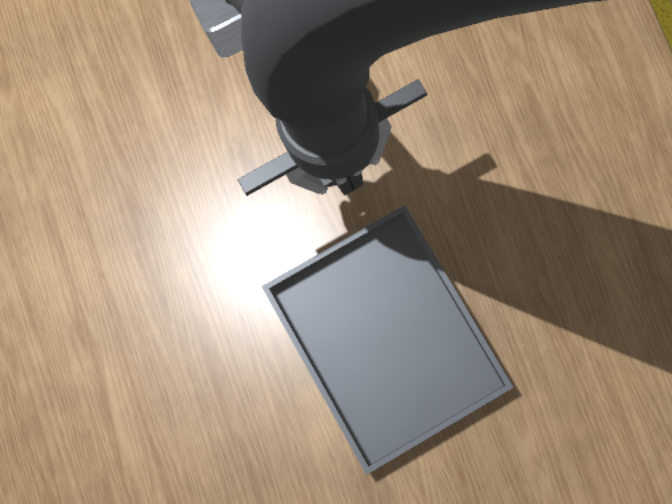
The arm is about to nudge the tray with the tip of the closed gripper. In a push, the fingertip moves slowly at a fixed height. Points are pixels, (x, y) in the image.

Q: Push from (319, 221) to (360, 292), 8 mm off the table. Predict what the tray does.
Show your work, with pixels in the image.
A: In the image, it goes mostly down.
The center of mass is at (387, 337).
The push's line passes through the center of mass.
Pushing down, through the center of mass, slides it with almost no turn.
Answer: It slides along with almost no turn.
